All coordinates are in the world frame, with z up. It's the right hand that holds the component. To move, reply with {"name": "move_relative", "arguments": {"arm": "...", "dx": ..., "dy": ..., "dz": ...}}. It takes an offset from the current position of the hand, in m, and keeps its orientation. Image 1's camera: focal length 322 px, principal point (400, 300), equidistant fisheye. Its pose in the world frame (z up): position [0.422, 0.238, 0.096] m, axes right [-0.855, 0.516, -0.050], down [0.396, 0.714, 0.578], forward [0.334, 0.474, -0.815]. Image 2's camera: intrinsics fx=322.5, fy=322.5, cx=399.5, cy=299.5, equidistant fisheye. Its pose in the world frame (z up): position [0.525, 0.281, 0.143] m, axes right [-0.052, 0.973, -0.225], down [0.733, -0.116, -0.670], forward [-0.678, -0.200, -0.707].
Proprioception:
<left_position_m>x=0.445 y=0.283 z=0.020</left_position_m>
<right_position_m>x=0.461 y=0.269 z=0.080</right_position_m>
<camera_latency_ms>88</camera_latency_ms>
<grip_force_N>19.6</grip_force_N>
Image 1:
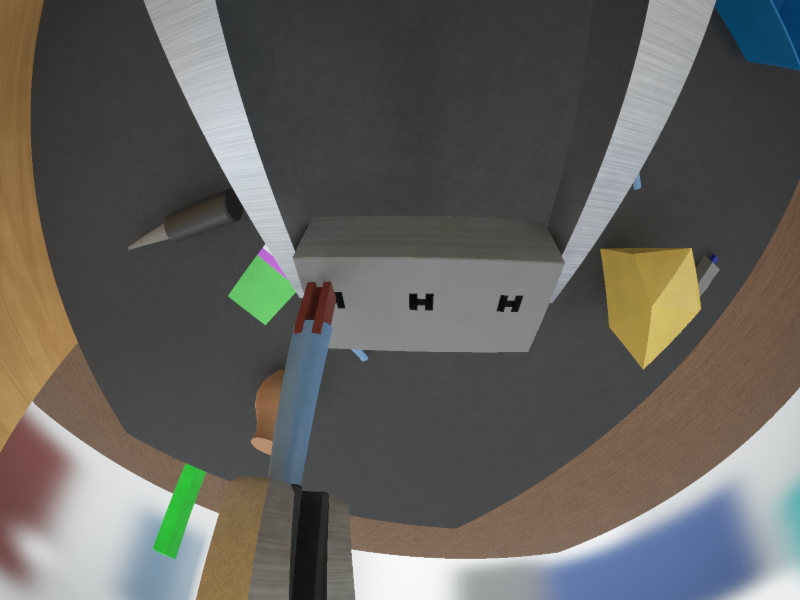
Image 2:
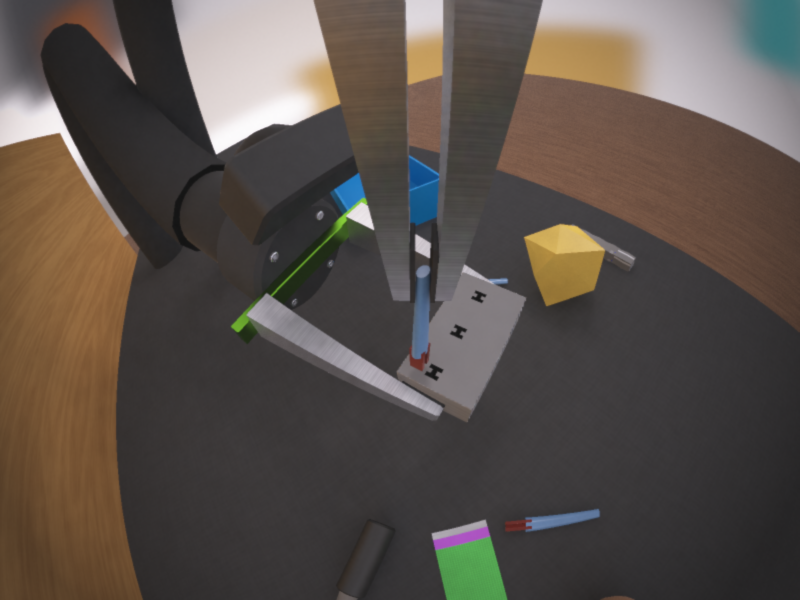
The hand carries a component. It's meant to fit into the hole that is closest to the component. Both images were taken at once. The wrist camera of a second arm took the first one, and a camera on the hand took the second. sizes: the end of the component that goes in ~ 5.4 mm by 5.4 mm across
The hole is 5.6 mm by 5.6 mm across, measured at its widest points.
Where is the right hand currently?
x=0.461 y=0.269 z=0.080

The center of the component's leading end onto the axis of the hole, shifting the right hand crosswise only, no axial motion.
{"name": "move_relative", "arguments": {"arm": "right", "dx": 0.002, "dy": 0.006, "dz": -0.001}}
